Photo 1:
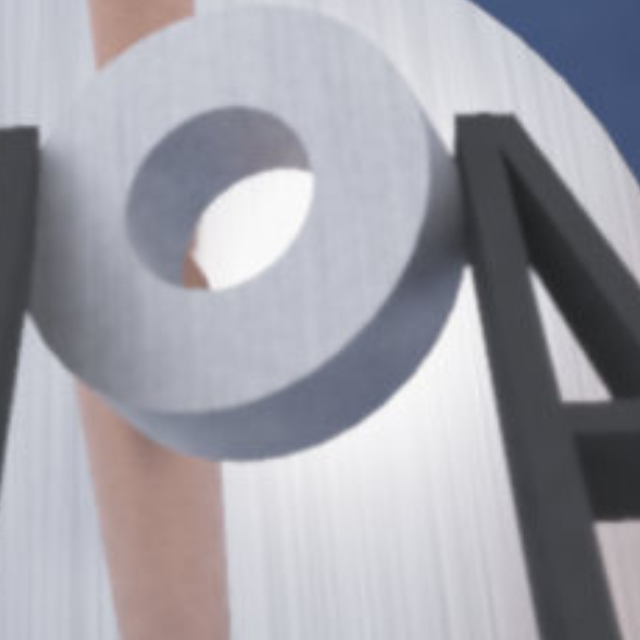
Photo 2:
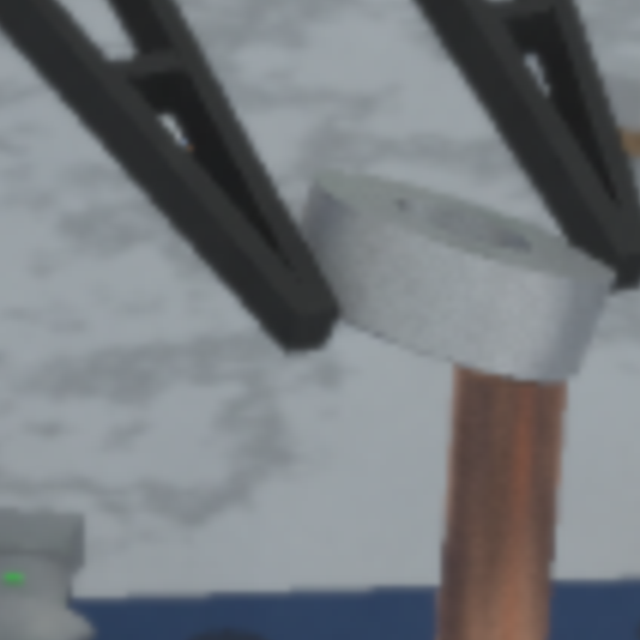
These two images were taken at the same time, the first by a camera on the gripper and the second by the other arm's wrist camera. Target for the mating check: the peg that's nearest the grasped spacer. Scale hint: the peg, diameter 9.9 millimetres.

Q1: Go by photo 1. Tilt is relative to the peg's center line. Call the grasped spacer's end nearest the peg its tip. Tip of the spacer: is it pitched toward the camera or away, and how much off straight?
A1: Away, 2.2°
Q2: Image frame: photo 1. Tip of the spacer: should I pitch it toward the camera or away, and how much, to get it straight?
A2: Toward, 2.2°
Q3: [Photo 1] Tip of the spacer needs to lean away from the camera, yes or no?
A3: No
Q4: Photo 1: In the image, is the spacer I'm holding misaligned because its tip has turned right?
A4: Yes
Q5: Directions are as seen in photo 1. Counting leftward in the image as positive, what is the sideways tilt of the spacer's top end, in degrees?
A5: 20.5°
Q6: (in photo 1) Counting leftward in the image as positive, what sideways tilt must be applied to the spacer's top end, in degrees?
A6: -20.5°
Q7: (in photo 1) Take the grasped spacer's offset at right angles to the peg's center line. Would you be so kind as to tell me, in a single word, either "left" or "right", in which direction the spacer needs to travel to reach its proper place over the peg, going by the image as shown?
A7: left
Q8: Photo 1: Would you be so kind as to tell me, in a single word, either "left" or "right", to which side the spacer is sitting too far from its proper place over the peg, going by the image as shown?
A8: right
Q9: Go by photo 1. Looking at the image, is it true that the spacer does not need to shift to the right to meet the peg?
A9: Yes
